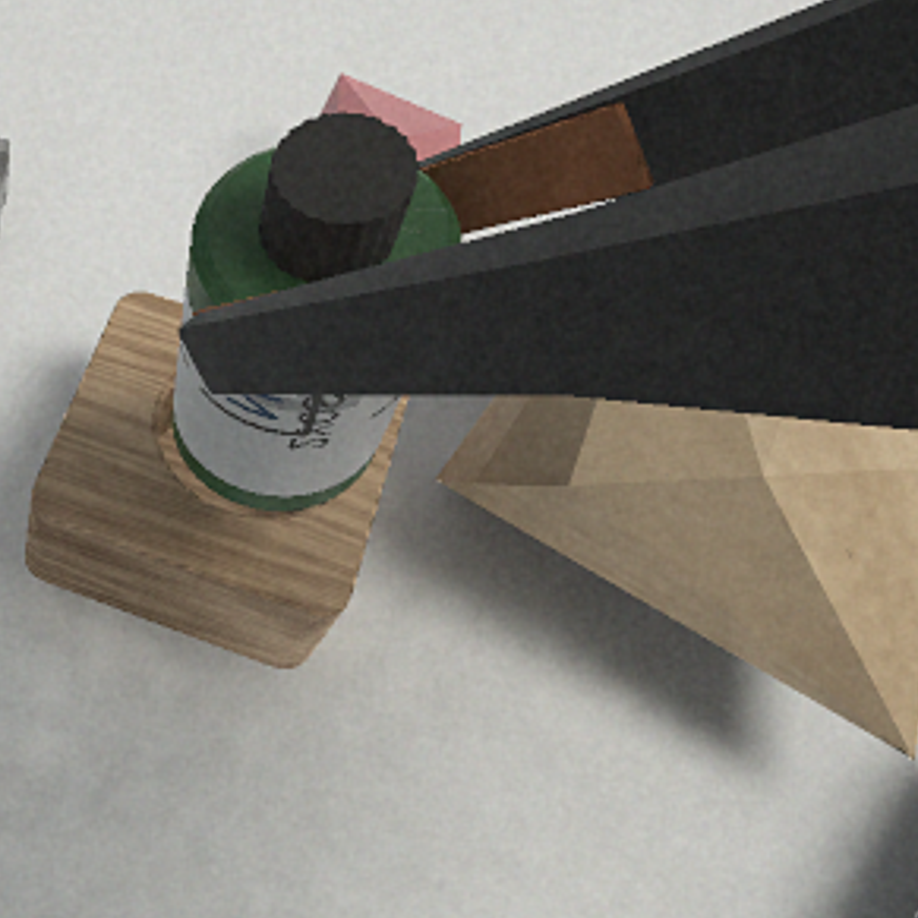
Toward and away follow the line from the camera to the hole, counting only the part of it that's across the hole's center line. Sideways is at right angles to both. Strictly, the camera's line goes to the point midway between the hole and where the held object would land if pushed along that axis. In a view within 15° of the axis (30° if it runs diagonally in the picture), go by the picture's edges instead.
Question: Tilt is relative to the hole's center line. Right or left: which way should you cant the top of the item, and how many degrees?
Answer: Right, 4.2 degrees
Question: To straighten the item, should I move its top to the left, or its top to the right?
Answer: Top to the right
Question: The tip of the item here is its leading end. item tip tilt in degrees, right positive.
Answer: 4.2
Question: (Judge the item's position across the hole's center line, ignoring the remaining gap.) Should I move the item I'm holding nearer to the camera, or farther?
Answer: I should move it farther.
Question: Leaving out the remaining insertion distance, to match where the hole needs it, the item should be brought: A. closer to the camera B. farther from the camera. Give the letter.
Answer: B
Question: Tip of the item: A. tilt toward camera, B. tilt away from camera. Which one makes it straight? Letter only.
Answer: A
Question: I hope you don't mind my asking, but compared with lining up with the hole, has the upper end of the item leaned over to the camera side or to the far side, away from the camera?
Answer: Camera side
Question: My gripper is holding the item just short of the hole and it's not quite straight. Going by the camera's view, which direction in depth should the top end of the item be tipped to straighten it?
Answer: Away from the camera
